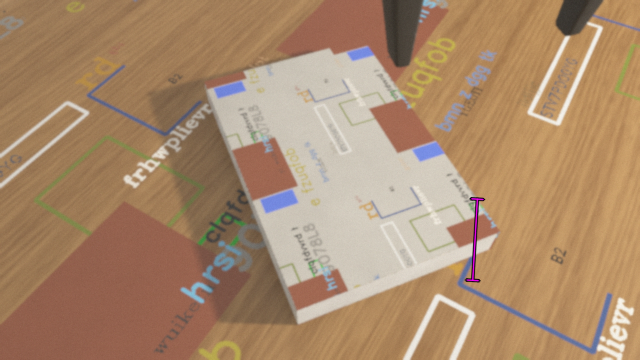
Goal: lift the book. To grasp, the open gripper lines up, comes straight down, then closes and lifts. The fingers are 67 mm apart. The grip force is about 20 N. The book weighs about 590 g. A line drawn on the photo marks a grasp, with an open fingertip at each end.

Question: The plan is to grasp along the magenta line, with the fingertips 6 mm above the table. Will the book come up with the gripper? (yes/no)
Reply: no

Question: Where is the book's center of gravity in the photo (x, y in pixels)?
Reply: (335, 158)
